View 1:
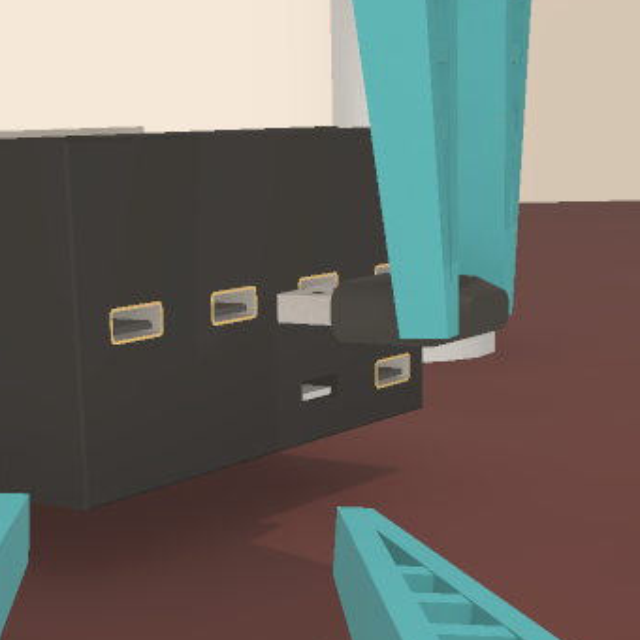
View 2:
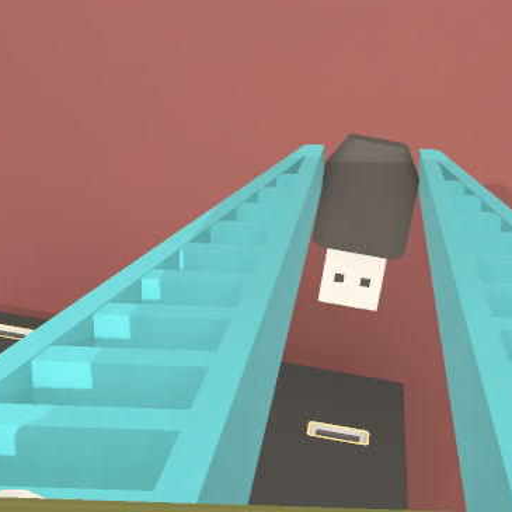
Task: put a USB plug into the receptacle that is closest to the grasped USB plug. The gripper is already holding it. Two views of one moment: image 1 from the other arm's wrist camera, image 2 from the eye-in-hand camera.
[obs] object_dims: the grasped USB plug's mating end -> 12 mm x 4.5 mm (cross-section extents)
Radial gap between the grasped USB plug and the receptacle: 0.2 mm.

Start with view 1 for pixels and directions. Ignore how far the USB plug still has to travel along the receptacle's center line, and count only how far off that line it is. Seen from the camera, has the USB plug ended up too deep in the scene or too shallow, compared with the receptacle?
Too deep

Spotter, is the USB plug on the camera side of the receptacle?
No

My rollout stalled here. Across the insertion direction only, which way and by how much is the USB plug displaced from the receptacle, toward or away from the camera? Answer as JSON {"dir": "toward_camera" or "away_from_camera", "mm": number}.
{"dir": "away_from_camera", "mm": 2.8}

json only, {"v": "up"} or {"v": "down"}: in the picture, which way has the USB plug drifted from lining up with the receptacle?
{"v": "up"}

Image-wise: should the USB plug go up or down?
Down
